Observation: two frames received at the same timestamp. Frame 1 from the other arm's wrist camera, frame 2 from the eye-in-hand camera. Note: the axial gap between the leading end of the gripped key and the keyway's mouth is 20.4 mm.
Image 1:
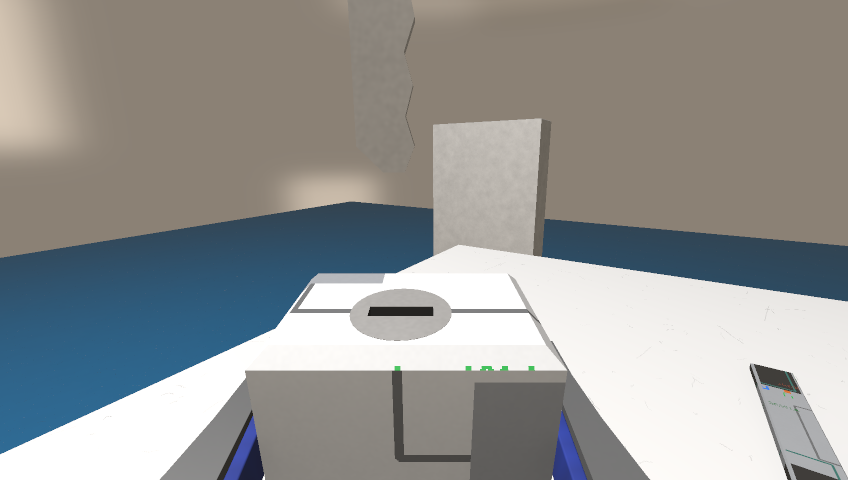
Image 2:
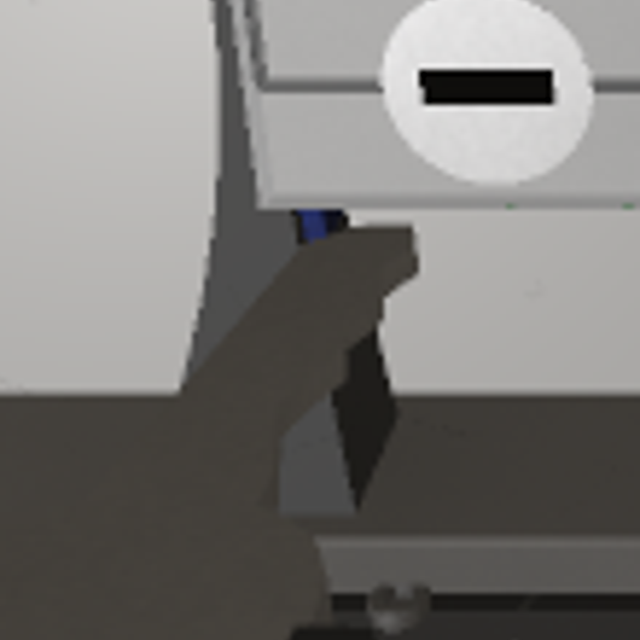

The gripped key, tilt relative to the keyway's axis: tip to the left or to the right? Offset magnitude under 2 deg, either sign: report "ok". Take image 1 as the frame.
ok

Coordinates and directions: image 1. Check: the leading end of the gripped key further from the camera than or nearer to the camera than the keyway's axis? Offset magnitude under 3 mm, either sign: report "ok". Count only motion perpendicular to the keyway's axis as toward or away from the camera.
ok
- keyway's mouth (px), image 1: (401, 311)
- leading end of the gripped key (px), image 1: (394, 171)
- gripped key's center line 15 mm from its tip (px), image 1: (390, 32)
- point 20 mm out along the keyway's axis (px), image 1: (397, 172)
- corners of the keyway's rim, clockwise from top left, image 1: (370, 306), (433, 306), (433, 316), (367, 316)
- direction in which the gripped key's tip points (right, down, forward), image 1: [0.00, 0.95, 0.31]
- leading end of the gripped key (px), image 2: (393, 237)
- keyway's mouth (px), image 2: (487, 87)
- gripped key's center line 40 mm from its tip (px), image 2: (107, 609)
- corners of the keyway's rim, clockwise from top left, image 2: (418, 69), (552, 69), (556, 105), (422, 105)
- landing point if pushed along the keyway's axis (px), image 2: (487, 115)
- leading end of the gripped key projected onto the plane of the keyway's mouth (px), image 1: (398, 318)

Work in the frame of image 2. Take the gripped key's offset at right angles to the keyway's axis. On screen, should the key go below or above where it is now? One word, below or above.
above
